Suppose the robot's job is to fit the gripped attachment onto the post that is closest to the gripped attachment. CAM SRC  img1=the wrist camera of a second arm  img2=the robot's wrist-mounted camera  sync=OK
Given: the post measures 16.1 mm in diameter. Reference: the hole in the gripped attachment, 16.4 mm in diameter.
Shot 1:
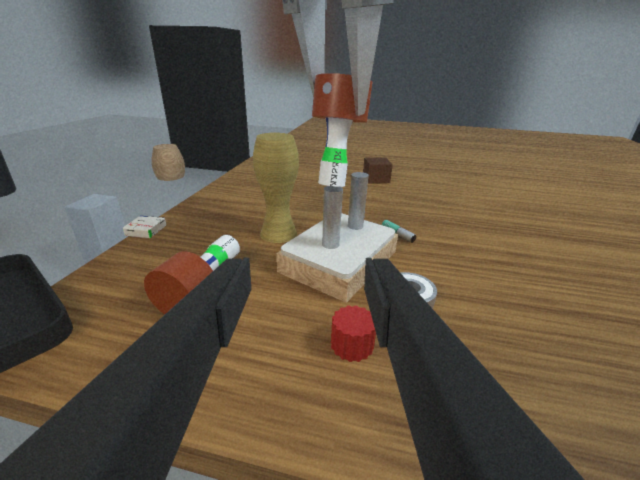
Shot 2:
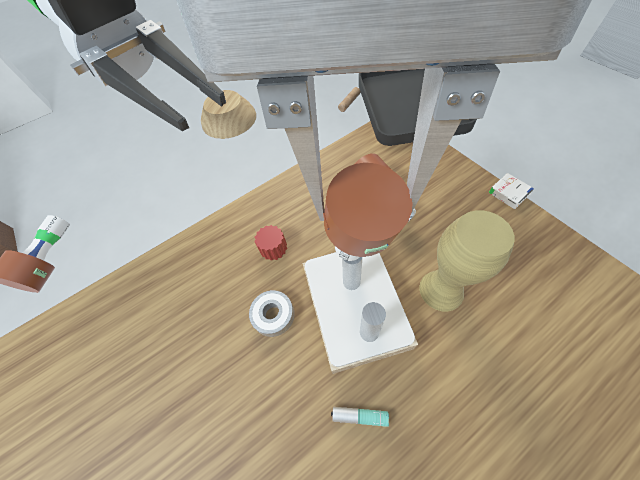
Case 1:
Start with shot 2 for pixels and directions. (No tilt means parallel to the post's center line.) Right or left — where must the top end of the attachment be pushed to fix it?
It must be pushed to the left.

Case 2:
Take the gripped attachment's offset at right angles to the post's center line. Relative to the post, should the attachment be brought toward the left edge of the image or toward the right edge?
It should be brought toward the right edge.

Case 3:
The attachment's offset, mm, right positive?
-2.1 mm

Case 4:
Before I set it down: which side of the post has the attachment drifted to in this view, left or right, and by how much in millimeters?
Left, 2.1 millimeters

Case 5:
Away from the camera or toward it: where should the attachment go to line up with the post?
Toward it

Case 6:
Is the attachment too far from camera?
Yes

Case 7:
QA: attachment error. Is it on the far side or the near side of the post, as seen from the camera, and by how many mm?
Far side, 4.0 mm

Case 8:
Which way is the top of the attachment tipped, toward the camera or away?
toward

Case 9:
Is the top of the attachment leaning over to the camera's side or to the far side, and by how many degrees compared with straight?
To the camera's side, 11 degrees.
